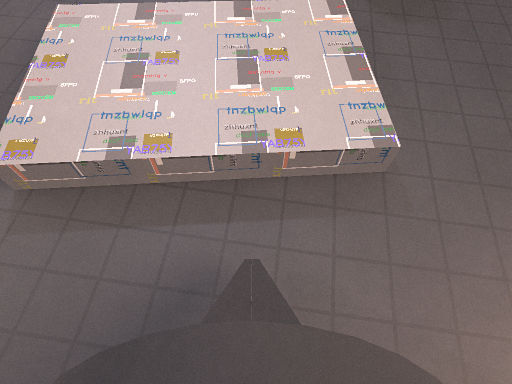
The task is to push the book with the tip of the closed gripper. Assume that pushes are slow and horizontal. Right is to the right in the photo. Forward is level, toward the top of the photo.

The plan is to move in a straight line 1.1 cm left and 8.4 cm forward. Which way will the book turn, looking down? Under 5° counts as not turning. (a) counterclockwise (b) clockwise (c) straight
a
